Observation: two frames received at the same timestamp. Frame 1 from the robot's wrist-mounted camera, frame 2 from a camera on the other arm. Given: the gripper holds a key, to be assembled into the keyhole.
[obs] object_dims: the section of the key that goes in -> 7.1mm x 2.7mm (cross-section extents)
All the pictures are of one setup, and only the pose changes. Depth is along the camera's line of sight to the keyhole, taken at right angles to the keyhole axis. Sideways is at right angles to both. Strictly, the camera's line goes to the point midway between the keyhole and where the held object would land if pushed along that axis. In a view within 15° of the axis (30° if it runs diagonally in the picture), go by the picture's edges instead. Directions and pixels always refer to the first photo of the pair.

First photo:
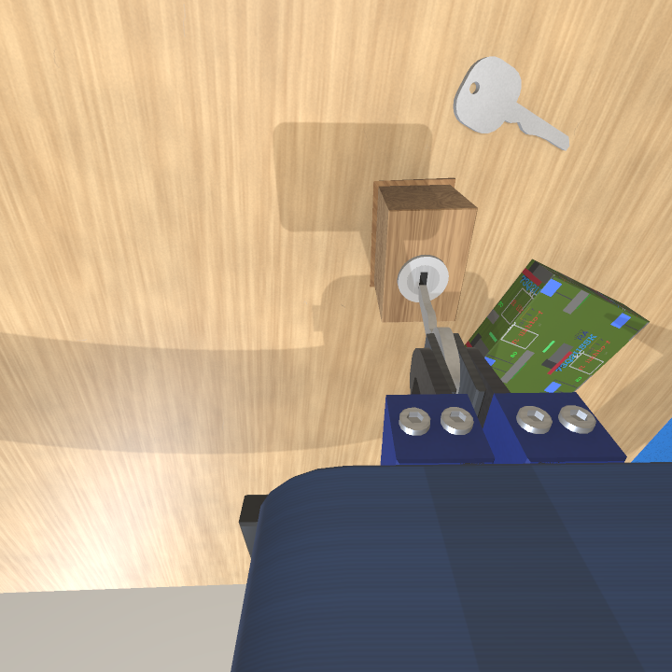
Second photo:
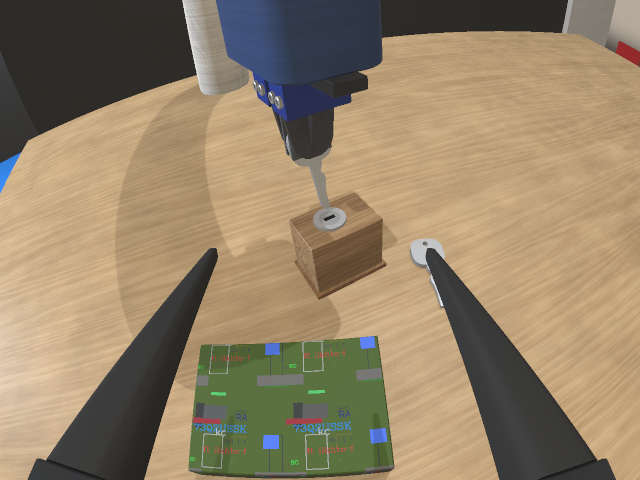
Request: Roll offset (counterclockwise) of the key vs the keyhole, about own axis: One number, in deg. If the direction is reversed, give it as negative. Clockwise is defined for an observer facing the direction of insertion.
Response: 0
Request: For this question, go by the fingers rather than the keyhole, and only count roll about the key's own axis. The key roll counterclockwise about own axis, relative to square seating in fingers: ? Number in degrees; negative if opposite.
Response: 0
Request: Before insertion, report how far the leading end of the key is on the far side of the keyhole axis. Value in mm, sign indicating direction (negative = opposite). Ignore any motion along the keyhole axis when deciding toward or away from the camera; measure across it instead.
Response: -1.1
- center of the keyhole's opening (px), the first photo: (423, 280)

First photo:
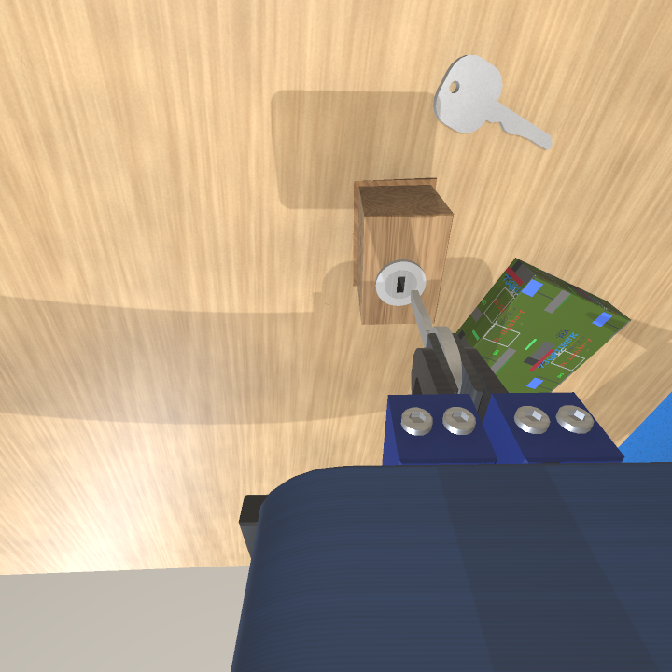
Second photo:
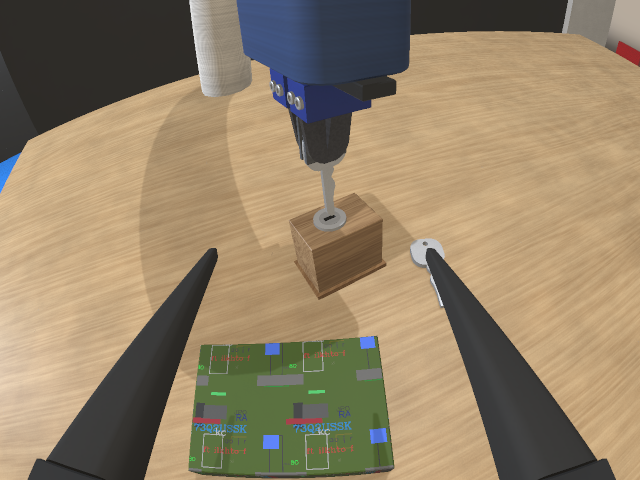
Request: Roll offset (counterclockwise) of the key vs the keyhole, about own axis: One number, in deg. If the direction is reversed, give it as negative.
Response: 0
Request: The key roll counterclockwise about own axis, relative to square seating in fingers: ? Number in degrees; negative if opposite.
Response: 0
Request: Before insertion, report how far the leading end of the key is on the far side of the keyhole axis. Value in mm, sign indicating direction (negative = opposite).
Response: 1.7
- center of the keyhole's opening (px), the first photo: (400, 284)

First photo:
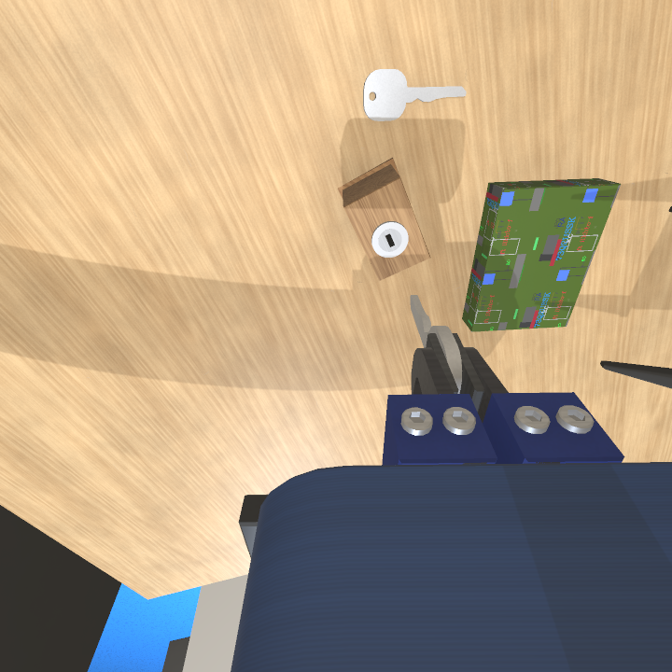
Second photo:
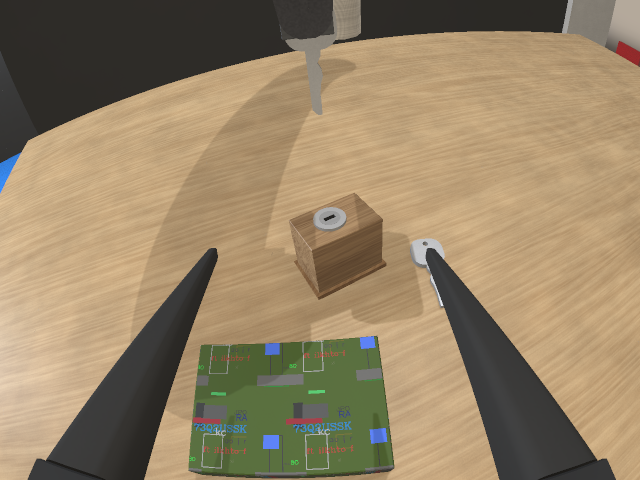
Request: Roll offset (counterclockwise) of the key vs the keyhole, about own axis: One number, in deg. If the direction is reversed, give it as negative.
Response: -26
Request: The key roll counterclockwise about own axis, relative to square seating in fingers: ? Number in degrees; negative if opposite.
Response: 0
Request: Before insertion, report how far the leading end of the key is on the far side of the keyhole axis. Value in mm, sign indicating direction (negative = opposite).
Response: -1.1
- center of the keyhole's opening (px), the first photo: (390, 240)

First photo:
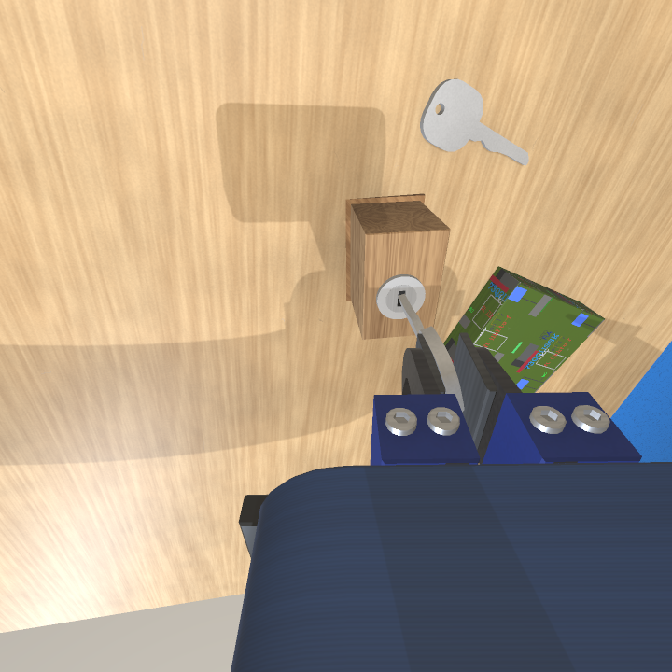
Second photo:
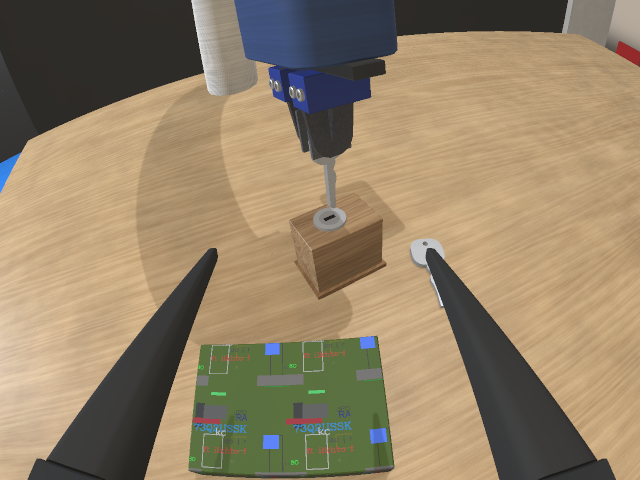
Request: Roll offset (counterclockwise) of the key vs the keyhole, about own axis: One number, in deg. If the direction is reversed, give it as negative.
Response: 18
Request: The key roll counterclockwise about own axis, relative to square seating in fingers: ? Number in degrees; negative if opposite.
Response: 18
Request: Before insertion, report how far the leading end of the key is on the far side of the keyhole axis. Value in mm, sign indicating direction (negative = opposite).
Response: -4.3
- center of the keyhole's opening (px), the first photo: (401, 298)

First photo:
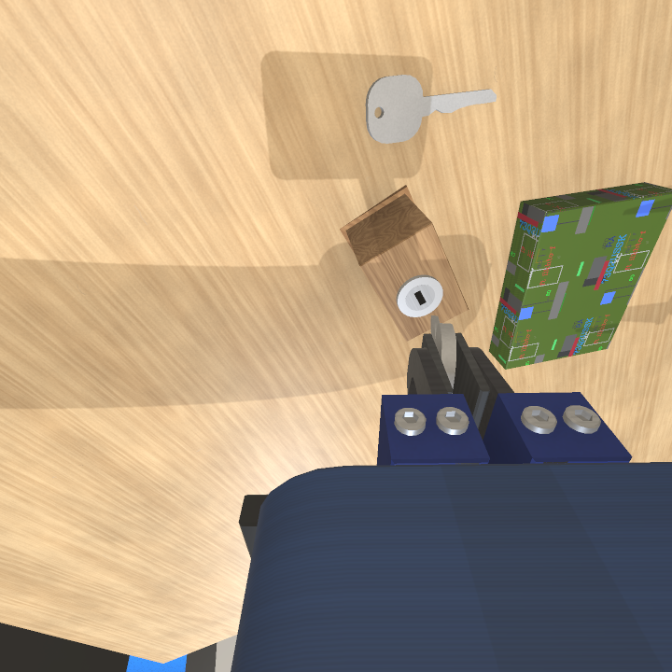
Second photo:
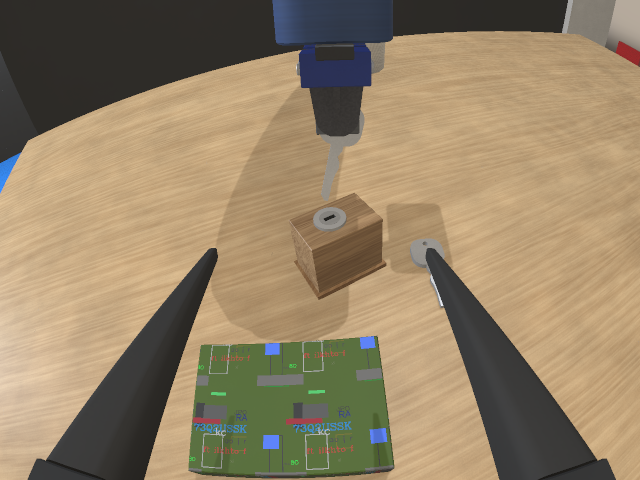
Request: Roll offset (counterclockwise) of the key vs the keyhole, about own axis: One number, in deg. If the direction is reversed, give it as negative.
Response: -30
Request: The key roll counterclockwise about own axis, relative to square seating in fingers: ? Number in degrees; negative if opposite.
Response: -1
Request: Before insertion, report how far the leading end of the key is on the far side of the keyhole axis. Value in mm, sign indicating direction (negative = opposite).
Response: 1.3
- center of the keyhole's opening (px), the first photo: (420, 297)
